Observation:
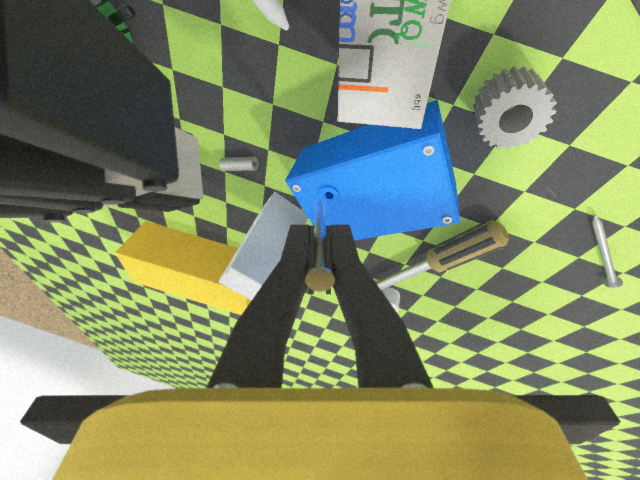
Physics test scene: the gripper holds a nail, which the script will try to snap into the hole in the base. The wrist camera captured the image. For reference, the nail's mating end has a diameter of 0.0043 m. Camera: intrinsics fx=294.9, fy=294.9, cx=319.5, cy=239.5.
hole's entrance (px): (328, 196)
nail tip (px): (319, 200)
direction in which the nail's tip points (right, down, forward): [0.00, -0.51, 0.86]
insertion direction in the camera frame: [0.25, -0.71, 0.66]
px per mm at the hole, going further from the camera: 1.4
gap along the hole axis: 8.6 mm
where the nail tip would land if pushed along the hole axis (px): (323, 190)
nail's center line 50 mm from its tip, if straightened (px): (289, 277)

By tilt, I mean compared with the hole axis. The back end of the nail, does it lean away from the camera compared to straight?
No

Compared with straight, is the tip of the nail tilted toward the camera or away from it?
The tip is tilted 20° away from the camera.

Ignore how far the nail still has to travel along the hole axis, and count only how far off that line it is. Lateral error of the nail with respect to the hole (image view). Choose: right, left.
Left

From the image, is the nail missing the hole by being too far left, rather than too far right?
Yes

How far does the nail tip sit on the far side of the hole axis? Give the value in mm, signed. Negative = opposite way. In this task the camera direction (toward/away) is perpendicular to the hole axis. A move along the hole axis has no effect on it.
-2.5

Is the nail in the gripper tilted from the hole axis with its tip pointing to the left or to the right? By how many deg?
left, 9°

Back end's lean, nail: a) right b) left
a
